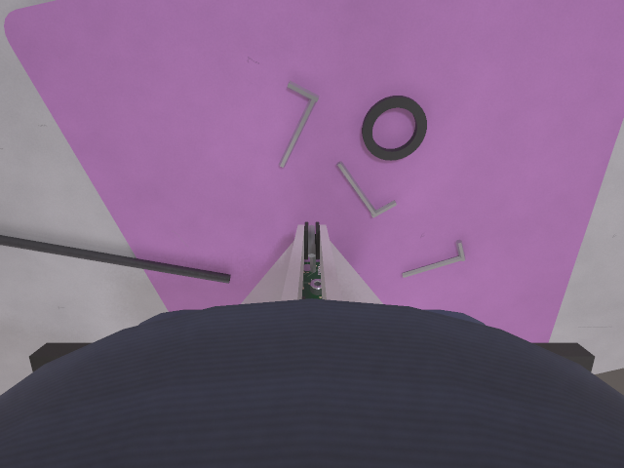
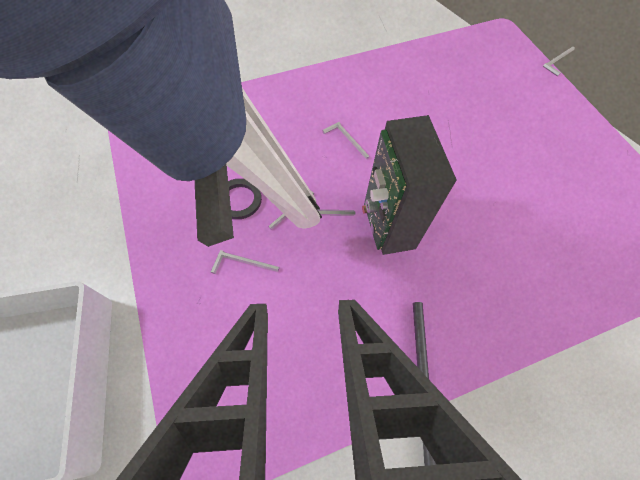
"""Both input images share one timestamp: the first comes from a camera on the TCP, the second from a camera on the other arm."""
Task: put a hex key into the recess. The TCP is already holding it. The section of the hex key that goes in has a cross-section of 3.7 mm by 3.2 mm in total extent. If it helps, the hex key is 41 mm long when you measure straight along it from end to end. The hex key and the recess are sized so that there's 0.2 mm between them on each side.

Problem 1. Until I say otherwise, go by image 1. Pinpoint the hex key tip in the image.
[313, 270]
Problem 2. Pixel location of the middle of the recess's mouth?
[317, 283]
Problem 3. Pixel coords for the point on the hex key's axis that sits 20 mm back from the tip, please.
[312, 251]
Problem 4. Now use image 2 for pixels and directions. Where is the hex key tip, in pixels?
[354, 213]
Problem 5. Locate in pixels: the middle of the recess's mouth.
[367, 206]
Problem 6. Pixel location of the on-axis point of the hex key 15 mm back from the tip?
[332, 212]
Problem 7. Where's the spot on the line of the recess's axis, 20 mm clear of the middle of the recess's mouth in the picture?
[335, 211]
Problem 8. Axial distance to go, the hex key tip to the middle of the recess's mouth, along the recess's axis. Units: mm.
9 mm
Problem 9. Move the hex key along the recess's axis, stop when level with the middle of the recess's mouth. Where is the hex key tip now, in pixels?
[368, 210]
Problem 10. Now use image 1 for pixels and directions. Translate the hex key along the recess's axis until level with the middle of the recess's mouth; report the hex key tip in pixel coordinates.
[313, 281]
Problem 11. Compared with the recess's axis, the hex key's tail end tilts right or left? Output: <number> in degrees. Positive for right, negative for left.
-1
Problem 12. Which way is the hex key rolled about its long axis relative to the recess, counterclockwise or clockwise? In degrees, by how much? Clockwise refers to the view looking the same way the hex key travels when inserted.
Unclear from this view: probably between 39° clockwise and 14° counterclockwise. A closer look or another angle would help.
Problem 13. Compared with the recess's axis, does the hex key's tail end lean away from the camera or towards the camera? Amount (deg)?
21° towards
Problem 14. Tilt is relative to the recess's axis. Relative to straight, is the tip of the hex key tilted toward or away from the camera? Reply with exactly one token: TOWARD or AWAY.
AWAY
